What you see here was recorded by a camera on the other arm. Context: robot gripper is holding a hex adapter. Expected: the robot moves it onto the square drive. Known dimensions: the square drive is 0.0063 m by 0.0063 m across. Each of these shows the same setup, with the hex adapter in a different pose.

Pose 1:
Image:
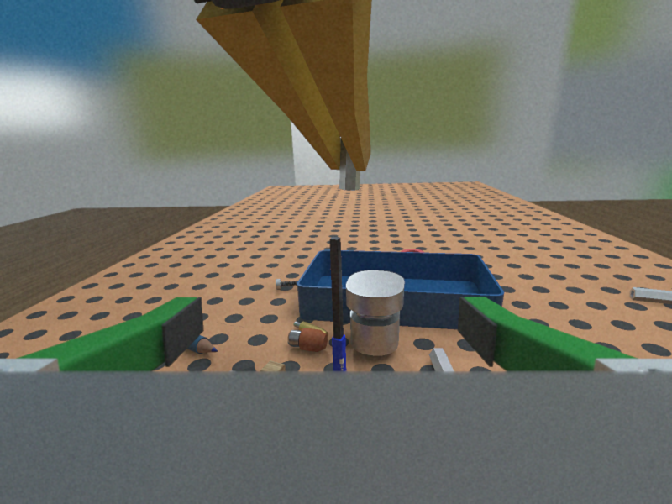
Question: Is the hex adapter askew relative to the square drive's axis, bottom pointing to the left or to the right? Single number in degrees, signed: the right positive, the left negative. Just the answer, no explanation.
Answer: -3

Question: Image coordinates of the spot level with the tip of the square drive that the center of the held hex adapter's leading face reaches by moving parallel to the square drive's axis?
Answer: (350, 227)

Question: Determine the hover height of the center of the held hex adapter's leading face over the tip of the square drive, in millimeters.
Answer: 30.1

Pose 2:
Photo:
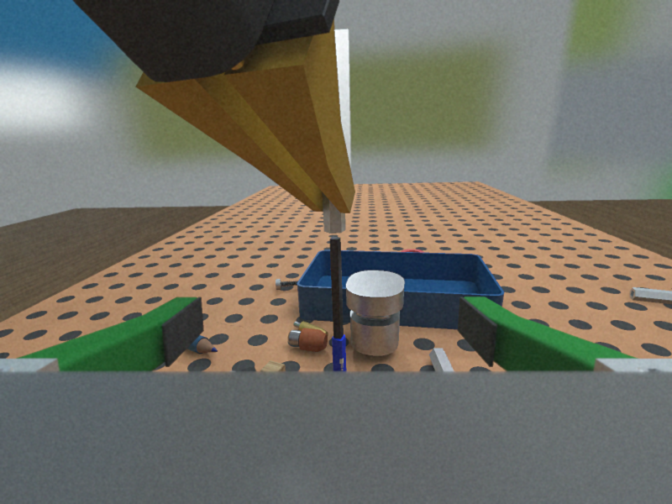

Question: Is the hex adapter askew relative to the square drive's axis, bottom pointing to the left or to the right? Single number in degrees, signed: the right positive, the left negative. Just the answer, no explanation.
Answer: 0

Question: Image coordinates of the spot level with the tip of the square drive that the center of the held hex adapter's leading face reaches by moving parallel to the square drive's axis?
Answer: (335, 238)

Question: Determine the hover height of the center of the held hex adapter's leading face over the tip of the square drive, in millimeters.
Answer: 5.4

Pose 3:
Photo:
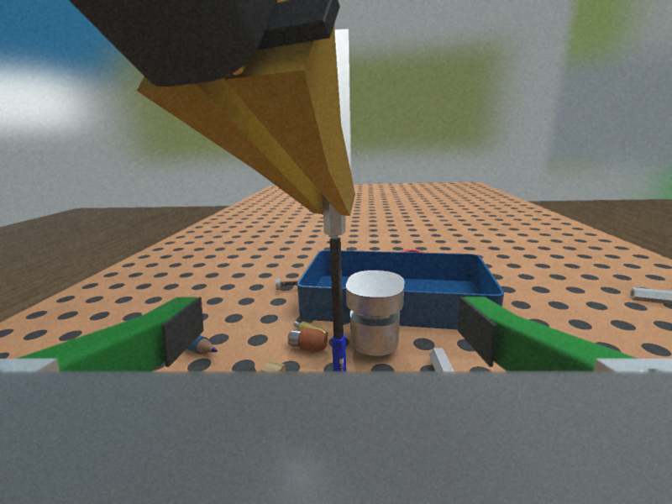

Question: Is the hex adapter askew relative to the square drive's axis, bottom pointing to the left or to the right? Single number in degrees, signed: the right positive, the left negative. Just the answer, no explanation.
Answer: 0

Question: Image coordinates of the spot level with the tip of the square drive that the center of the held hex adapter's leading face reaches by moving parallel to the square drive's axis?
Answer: (335, 238)

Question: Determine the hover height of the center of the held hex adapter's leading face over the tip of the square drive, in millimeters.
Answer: 3.7

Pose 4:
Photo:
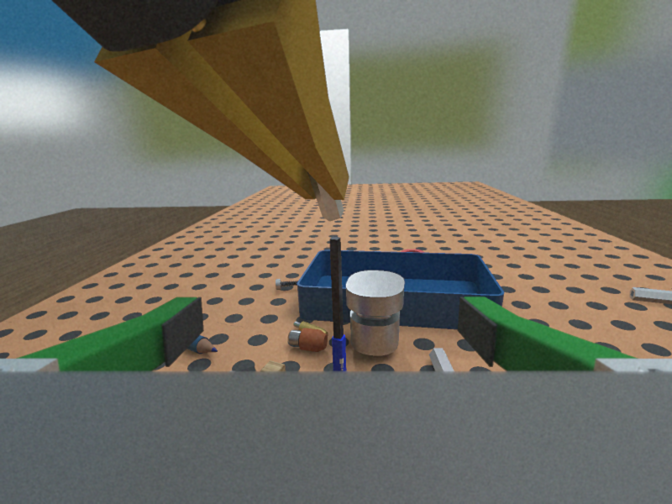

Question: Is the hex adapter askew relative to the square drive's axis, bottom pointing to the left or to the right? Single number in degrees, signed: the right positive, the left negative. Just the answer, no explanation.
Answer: 12

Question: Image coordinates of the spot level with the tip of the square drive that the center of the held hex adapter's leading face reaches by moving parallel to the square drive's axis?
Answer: (334, 238)

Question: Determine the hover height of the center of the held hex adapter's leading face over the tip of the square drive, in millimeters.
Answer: 17.9

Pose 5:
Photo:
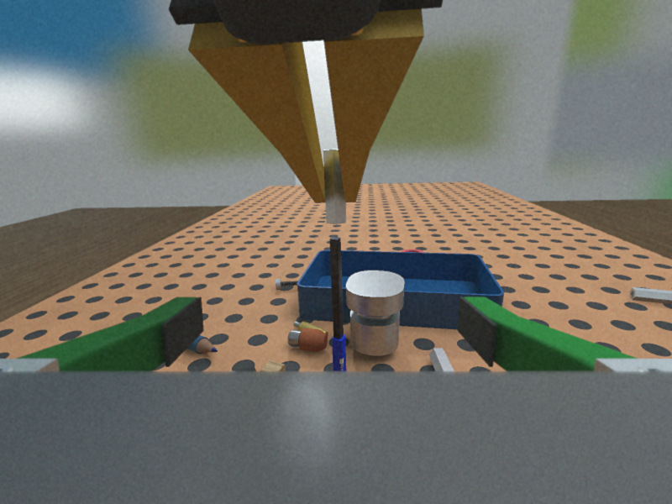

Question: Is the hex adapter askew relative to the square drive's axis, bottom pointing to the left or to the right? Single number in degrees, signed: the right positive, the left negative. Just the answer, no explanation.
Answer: 0

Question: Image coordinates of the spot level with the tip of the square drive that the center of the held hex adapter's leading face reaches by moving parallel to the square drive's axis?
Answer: (337, 238)

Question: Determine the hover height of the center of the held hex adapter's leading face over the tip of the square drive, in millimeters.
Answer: 12.4

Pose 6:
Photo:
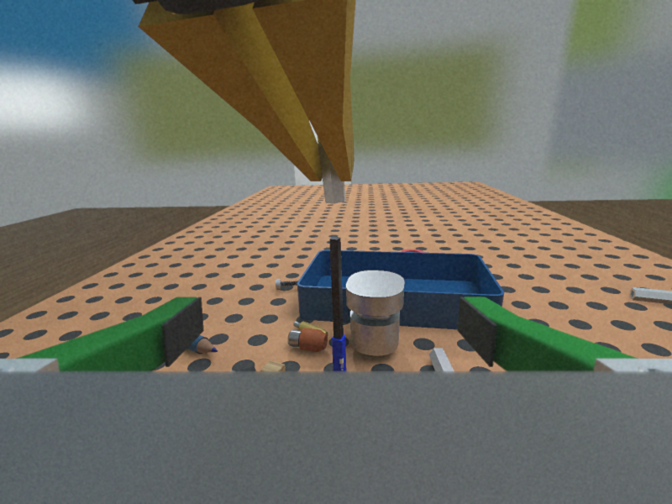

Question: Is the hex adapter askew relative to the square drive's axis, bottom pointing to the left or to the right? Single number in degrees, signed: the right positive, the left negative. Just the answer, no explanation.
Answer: 5

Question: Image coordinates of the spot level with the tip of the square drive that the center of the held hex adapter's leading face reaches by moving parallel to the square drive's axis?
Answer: (337, 236)

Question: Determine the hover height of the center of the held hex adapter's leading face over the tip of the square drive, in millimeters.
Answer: 26.1

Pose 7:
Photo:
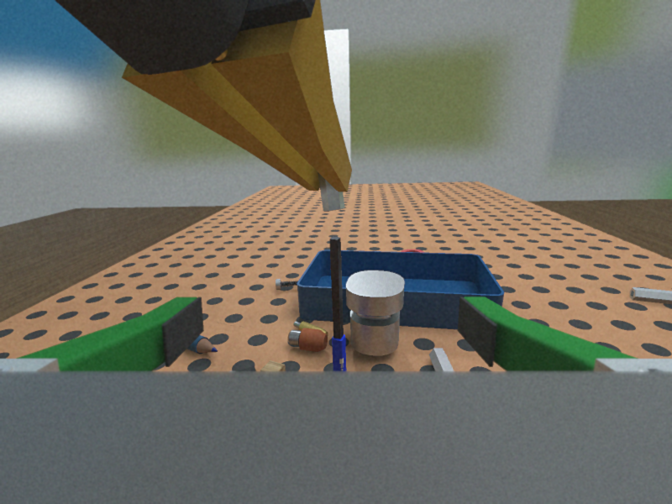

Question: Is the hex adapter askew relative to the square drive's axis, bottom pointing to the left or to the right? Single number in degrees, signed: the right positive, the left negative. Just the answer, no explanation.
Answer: 6

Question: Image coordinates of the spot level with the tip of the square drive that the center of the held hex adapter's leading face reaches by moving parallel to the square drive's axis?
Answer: (335, 236)

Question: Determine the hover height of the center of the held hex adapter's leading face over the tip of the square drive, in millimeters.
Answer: 19.9

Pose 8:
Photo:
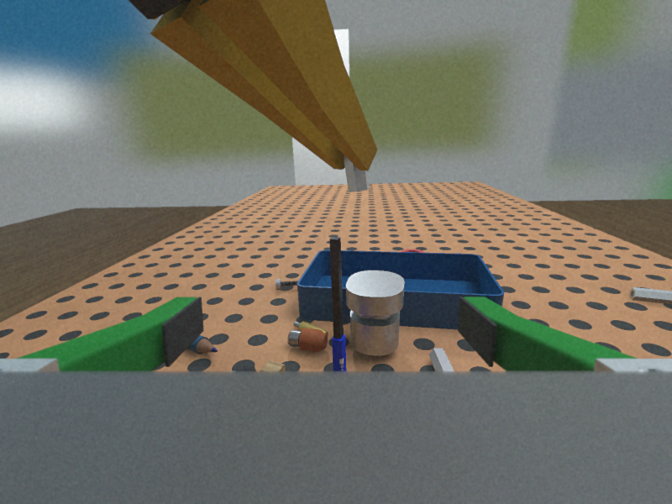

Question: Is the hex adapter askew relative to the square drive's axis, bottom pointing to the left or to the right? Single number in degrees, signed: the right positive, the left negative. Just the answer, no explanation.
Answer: 7

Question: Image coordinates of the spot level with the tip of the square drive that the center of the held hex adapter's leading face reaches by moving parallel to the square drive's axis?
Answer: (359, 235)

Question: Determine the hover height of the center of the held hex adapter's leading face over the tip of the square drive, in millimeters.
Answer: 32.7
